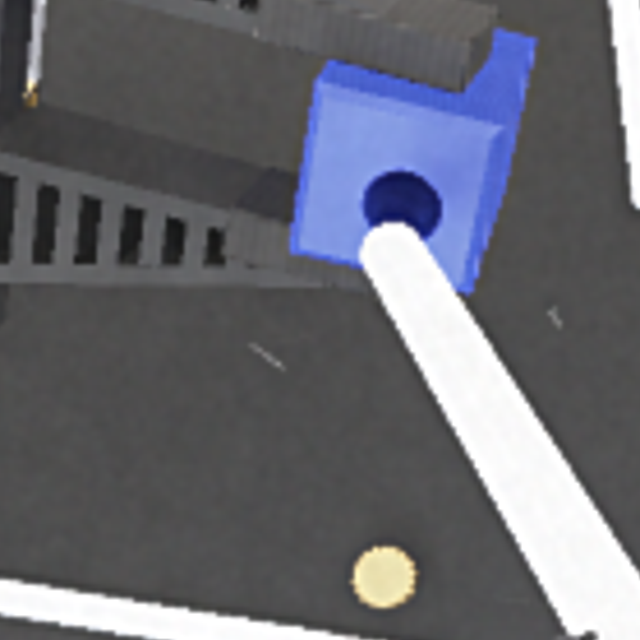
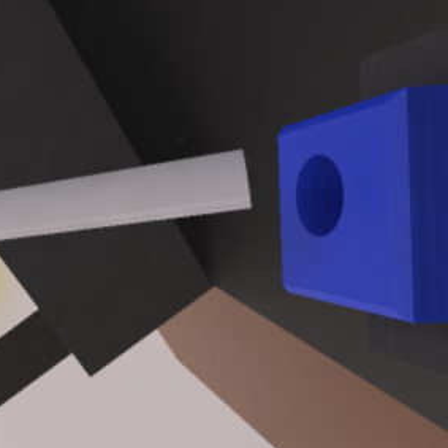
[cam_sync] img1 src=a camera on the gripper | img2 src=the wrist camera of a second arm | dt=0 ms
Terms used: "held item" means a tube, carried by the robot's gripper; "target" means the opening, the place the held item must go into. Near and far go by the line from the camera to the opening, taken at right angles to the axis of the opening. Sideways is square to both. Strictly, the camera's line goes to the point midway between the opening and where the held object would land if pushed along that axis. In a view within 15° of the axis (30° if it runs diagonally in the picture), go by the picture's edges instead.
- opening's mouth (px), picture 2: (318, 195)
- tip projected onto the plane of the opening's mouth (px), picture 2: (314, 175)
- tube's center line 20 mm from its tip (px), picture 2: (100, 200)
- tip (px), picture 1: (391, 252)
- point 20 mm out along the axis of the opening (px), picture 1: (376, 265)
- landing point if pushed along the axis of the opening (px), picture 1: (402, 226)
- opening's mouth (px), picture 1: (402, 208)
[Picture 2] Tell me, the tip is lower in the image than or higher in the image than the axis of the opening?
higher
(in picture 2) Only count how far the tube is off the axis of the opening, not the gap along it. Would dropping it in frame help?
Yes
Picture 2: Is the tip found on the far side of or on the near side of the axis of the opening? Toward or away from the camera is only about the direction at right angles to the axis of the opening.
far side
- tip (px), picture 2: (246, 178)
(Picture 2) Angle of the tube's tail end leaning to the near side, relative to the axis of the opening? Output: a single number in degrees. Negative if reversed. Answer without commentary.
-21.6
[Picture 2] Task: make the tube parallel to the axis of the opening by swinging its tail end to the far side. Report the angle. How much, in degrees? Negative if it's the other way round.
-21.6
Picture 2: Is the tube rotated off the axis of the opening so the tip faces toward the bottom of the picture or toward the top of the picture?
up
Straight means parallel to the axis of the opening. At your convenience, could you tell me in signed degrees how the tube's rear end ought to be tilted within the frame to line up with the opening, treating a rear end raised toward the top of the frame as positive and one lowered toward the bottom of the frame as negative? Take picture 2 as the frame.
+6.6°
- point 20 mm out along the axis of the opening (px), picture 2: (166, 201)
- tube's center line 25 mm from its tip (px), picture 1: (435, 324)
